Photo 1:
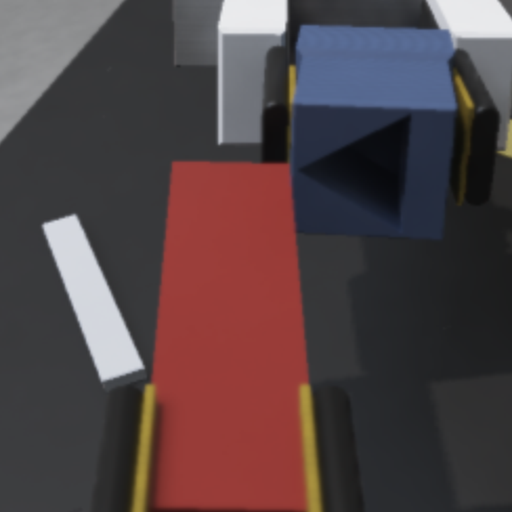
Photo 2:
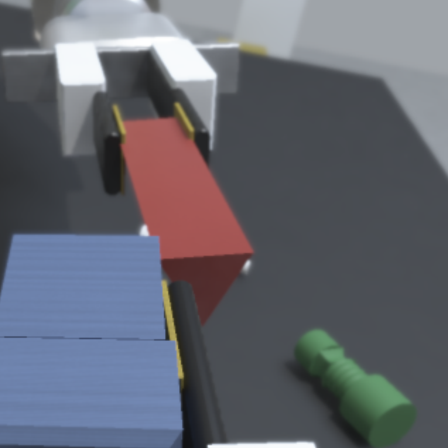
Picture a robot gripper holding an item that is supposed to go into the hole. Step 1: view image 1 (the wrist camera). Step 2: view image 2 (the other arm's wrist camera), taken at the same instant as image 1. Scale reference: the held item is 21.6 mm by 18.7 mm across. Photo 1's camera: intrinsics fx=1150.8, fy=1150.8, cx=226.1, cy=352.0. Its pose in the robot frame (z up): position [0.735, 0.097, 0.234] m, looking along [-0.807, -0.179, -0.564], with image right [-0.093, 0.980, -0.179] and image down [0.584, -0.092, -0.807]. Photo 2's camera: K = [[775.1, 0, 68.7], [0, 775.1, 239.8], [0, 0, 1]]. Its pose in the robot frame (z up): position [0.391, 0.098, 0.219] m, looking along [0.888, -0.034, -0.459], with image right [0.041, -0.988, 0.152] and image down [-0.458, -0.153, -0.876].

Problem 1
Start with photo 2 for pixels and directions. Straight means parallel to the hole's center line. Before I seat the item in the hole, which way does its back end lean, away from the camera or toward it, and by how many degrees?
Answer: Away from the camera, by 6 degrees.
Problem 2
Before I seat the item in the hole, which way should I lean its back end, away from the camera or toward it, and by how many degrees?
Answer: Toward the camera, by 6 degrees.
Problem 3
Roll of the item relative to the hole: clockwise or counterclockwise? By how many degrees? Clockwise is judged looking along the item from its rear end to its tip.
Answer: clockwise, 32 degrees
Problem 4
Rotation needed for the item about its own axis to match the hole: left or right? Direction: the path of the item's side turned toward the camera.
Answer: right
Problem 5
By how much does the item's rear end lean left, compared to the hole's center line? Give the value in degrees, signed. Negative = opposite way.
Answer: 7
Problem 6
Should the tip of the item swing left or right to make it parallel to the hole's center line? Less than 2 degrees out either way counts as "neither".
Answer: left
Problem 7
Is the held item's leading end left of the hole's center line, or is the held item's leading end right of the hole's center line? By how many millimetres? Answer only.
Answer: right, 25.8 mm
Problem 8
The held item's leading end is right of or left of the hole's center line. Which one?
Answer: right
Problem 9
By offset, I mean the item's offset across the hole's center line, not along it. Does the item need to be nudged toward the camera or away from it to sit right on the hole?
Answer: Toward it
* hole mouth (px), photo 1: (369, 173)
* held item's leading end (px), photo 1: (230, 192)
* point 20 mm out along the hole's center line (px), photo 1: (368, 212)
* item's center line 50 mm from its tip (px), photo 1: (229, 345)
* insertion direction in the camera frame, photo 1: [0.11, -0.48, 0.87]
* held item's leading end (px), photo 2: (204, 280)
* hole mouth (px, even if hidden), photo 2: (86, 284)
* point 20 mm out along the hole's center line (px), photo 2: (90, 233)
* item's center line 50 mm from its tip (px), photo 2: (168, 190)
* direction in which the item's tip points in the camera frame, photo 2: [0.05, 0.46, -0.89]
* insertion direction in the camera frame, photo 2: [-0.06, 0.56, -0.83]
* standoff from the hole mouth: 6.0 mm
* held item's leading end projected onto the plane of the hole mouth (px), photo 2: (206, 297)
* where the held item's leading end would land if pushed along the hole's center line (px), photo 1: (233, 181)
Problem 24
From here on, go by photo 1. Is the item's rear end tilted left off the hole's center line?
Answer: no
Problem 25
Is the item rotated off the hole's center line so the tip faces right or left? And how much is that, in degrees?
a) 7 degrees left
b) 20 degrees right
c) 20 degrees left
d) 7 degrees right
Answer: a
